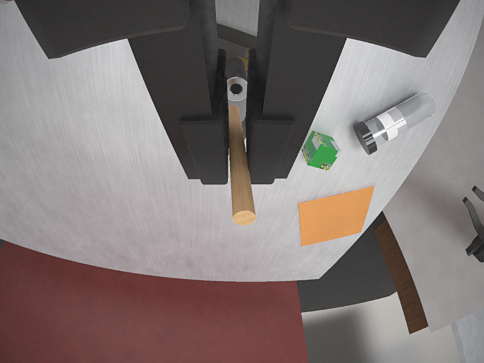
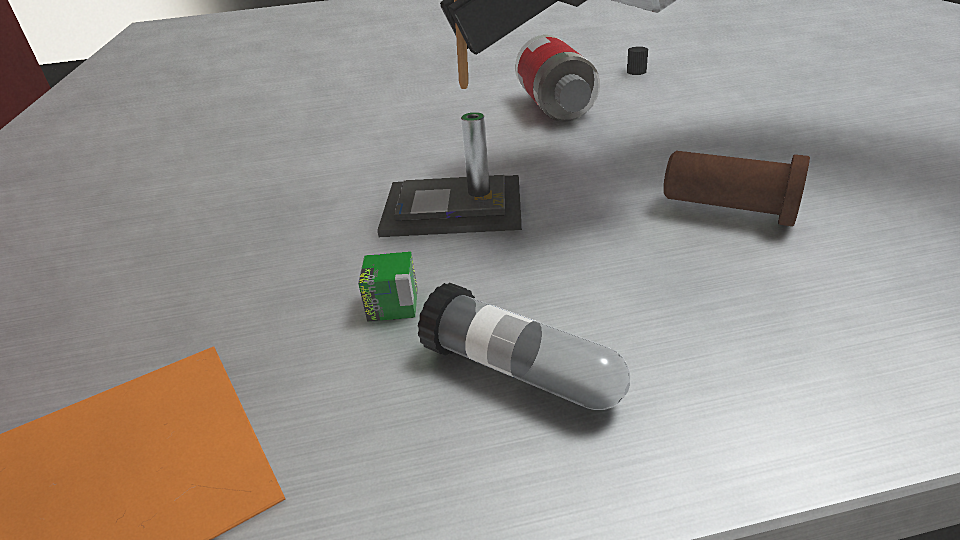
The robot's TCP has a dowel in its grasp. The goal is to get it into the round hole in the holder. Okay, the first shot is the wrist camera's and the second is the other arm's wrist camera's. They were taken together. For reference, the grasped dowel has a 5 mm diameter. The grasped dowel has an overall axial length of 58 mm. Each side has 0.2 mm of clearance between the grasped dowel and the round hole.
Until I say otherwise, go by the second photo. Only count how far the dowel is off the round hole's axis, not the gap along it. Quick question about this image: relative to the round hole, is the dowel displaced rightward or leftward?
It's displaced leftward.
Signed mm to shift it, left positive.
-3 mm
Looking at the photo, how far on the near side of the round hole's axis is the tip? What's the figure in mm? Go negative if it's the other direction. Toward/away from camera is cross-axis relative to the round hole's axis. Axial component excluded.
-1
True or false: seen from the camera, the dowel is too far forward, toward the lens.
False
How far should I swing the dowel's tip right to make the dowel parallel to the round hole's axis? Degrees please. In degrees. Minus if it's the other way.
2
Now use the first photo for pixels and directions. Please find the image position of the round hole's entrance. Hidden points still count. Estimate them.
[236, 89]
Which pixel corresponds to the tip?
[232, 108]
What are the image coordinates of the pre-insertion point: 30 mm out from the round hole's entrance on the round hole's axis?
[238, 118]
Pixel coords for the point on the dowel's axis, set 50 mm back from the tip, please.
[241, 192]
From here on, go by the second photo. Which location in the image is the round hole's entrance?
[472, 116]
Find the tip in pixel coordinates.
[464, 87]
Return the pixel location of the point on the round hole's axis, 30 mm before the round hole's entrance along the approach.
[467, 57]
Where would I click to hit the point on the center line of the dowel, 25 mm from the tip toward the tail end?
[461, 36]
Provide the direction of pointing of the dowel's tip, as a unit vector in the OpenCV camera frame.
[0.03, 0.81, 0.59]
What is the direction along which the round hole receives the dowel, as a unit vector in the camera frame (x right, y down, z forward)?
[0.07, 0.82, 0.57]
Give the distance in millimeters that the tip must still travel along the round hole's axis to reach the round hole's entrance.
15 mm
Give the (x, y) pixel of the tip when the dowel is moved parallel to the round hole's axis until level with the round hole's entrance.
[466, 116]
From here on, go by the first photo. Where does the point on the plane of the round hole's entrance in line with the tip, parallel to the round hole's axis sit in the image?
[232, 94]
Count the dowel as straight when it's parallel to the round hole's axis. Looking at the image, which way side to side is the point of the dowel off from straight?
Left
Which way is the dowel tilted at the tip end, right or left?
Left
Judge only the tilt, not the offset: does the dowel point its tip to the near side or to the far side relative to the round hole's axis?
far side
